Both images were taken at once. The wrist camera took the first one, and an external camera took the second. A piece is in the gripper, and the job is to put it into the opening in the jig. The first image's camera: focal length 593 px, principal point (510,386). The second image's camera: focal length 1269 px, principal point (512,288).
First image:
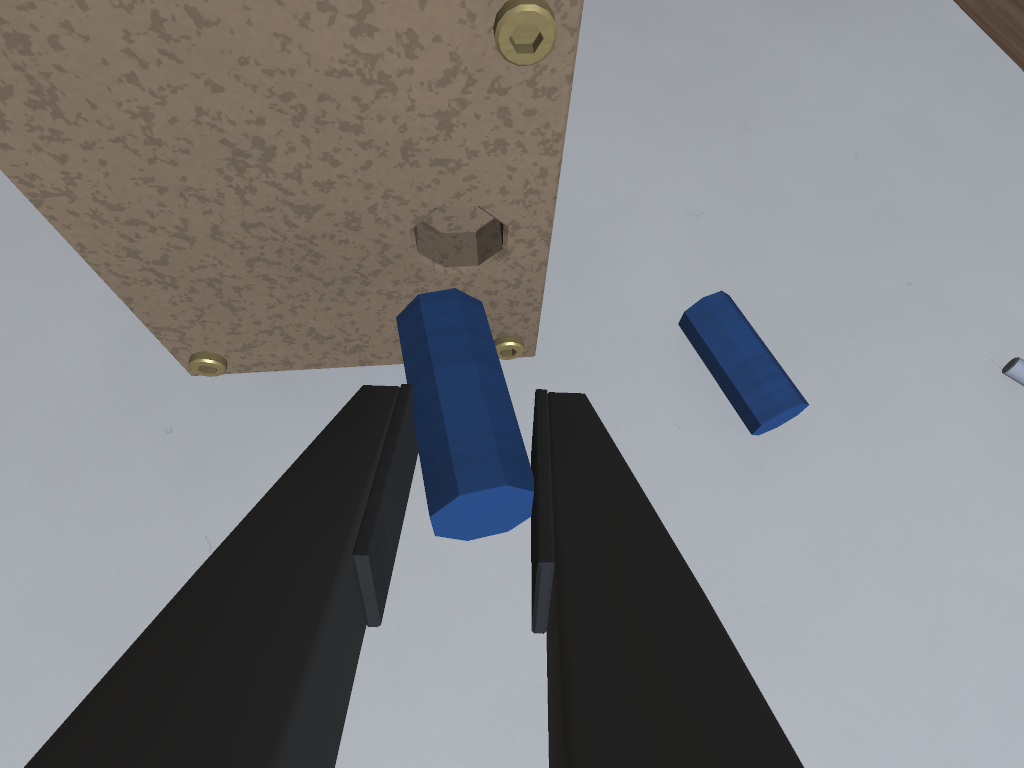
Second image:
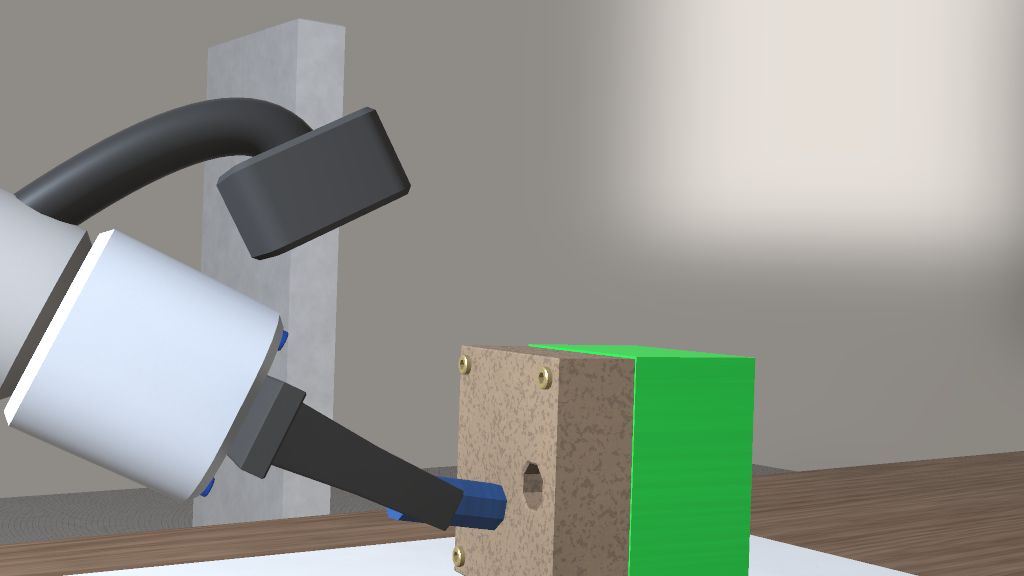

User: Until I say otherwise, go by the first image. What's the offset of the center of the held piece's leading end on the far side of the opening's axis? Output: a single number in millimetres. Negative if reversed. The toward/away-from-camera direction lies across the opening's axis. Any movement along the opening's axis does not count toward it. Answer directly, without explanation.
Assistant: 5.4
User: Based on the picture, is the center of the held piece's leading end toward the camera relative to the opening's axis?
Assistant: No
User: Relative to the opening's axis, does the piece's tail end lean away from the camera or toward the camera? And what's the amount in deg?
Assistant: 10 deg toward
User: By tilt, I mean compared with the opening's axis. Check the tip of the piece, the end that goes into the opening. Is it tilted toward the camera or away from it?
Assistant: Away from it
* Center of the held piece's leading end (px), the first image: (441,322)
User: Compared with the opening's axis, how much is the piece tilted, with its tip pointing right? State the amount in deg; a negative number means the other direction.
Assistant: -8
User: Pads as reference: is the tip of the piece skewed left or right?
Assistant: Left
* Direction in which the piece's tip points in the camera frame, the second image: [0.81, 0.19, 0.55]
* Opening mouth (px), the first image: (459,242)
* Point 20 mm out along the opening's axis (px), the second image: (462,489)
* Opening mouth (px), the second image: (531,487)
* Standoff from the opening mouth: 9.5 mm
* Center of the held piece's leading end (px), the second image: (493,506)
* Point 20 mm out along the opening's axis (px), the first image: (467,367)
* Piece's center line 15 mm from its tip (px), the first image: (461,408)
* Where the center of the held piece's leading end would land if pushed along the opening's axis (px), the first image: (439,267)
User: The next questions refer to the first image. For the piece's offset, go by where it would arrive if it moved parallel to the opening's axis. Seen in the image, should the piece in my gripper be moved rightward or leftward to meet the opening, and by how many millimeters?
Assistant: Rightward, 3.1 mm
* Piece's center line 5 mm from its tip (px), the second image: (477,504)
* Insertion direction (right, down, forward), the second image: [0.90, 0.03, 0.43]
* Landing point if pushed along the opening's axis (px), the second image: (525,504)
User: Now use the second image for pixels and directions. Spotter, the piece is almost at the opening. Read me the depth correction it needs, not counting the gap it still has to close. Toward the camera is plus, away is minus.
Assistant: +4.1 mm
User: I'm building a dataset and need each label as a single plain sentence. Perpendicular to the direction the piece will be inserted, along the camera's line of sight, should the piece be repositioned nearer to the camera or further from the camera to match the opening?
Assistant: It should be repositioned nearer to the camera.
